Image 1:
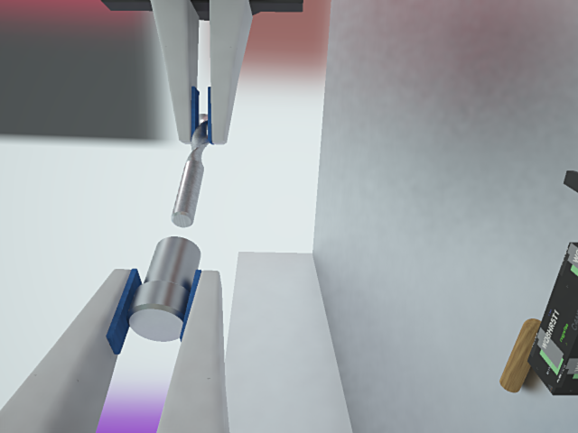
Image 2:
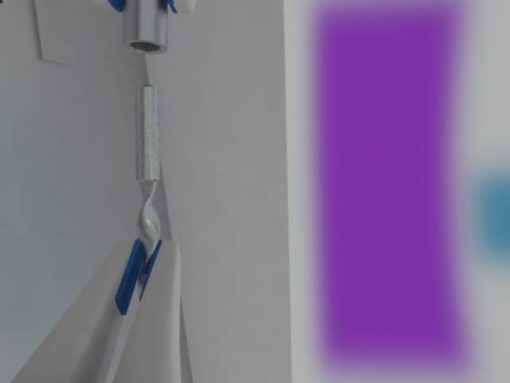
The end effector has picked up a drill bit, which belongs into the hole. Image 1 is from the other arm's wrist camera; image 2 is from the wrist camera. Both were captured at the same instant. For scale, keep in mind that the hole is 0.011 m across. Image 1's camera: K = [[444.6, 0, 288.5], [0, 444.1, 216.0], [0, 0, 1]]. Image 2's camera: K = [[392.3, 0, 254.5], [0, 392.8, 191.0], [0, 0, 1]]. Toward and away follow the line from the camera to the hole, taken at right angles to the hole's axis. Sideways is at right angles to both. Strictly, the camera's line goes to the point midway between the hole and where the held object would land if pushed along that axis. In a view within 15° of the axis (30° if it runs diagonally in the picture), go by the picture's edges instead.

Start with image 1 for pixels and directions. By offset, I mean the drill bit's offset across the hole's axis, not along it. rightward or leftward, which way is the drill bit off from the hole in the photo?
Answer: leftward
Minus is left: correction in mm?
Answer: 2 mm
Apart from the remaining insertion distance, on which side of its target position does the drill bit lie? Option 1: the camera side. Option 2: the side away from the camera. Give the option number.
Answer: 1
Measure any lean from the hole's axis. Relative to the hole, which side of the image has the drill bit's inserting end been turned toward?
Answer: Right
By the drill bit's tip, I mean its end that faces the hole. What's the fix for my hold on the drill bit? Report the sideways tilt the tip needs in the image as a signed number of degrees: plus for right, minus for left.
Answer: -2°
